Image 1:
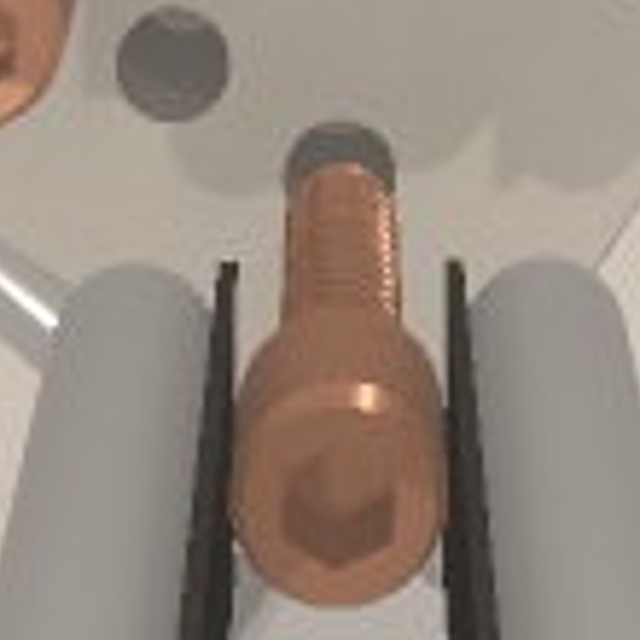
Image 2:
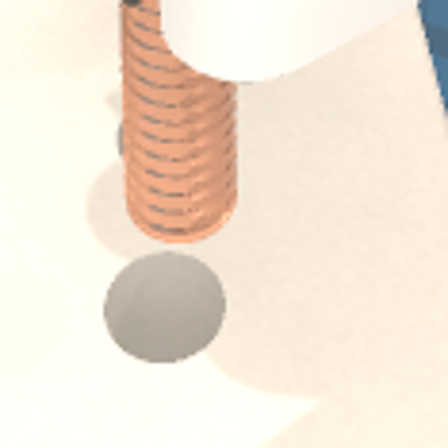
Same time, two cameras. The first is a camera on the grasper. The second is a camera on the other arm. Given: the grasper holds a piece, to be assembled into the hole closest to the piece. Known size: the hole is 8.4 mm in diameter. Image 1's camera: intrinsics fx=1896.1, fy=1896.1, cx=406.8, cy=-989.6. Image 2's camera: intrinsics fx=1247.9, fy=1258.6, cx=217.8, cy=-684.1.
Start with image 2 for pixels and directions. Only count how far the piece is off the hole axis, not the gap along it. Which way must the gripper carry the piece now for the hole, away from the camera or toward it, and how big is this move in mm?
Toward the camera, 0.7 mm.
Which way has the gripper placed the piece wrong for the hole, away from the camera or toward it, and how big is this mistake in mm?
Away from the camera, 0.7 mm.
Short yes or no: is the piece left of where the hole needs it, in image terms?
No
